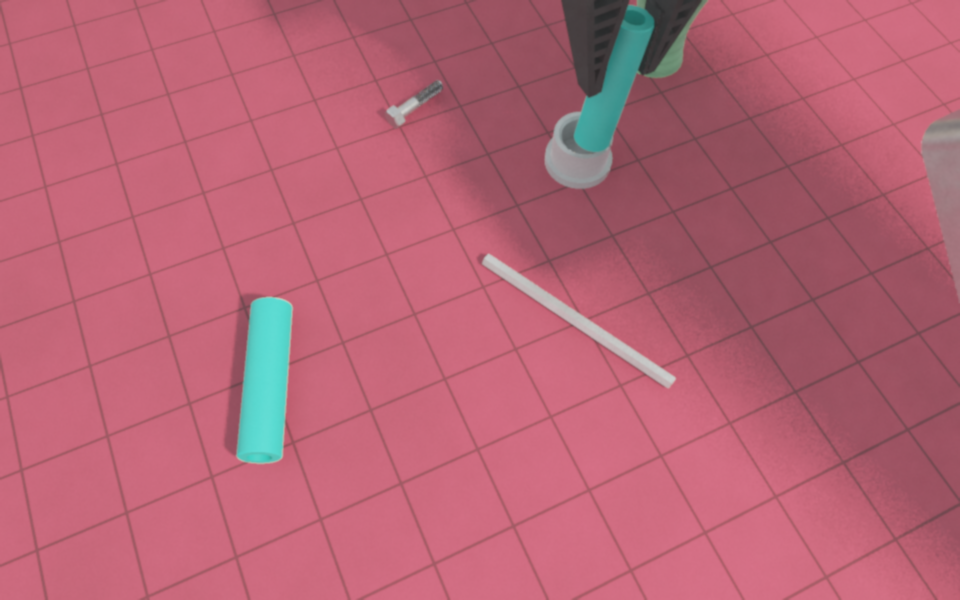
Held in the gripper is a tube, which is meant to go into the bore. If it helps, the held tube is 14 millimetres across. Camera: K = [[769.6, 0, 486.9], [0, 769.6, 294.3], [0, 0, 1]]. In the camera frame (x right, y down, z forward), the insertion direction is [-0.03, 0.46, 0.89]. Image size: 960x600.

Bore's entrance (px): (583, 134)
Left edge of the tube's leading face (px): (574, 133)
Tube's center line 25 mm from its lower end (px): (609, 87)
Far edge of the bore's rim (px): (587, 118)
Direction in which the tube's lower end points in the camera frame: [-0.14, 0.56, 0.82]
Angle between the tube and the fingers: 9°
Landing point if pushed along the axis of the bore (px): (590, 144)
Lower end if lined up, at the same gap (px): (584, 129)
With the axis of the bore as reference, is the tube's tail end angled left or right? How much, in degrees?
5° right
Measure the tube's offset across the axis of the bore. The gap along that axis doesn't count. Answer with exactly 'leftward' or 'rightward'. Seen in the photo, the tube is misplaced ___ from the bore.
rightward
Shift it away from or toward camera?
Away
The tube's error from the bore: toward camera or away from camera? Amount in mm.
Toward camera, 3.8 mm.
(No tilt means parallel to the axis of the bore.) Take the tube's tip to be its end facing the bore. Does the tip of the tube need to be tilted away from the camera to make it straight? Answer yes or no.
yes
